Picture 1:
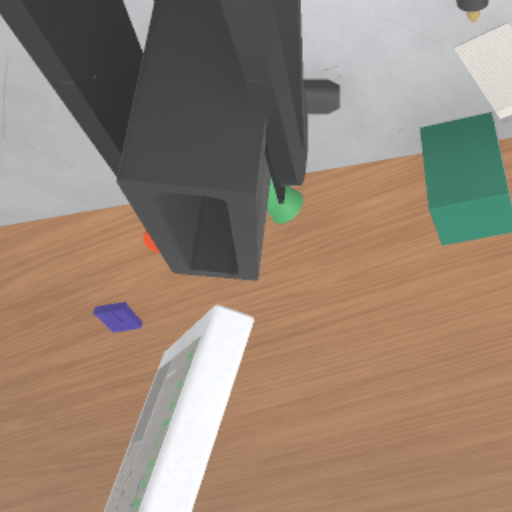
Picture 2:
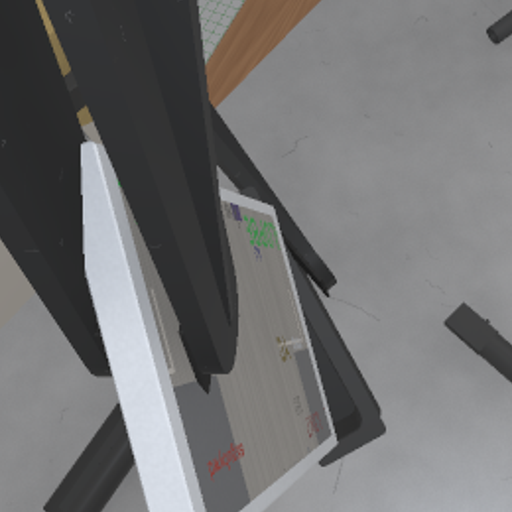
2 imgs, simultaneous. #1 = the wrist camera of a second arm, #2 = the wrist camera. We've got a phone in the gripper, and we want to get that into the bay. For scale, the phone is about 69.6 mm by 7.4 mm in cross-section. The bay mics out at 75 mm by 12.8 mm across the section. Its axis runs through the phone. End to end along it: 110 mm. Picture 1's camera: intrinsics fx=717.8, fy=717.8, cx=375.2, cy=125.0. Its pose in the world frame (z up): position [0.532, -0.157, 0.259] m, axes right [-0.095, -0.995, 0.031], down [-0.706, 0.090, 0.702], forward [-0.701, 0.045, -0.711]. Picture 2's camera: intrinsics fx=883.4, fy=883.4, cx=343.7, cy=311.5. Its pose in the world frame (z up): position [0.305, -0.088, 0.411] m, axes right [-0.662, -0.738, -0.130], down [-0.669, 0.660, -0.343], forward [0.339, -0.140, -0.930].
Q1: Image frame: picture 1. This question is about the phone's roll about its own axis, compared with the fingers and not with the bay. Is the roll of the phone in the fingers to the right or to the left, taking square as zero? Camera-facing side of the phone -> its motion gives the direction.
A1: Left
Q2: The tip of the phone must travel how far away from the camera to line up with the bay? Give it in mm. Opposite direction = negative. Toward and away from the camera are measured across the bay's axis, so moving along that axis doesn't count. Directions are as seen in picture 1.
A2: 0
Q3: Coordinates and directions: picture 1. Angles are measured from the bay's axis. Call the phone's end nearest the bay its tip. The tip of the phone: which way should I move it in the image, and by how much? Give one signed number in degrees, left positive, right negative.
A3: 11.5°
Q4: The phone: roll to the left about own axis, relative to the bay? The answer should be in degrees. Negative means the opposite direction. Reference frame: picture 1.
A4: -13.3
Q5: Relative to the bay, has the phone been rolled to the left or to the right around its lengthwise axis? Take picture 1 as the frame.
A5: Right
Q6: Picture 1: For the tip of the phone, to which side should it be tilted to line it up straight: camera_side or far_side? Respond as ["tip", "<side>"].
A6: ["tip", "camera_side"]
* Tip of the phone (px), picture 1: [201, 337]
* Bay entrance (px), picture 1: [204, 242]
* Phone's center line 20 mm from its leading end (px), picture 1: [166, 436]
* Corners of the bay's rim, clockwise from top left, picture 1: [151, 191], [225, 198], [238, 275], [190, 271]
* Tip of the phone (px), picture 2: [293, 328]
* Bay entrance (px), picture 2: [287, 327]
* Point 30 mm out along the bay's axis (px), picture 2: [283, 331]
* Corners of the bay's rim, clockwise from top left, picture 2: [208, 228], [245, 208], [365, 425], [328, 445]
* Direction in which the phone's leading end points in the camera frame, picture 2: [0.18, -0.02, 0.98]
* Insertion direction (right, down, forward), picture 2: [-0.03, -0.02, 1.00]
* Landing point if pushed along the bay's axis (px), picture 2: [295, 325]
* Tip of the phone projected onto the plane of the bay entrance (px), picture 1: [215, 244]
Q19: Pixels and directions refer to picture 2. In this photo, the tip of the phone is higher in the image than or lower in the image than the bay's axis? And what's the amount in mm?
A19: 1 mm higher
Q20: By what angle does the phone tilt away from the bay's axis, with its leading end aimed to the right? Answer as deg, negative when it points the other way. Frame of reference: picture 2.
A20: 12.4
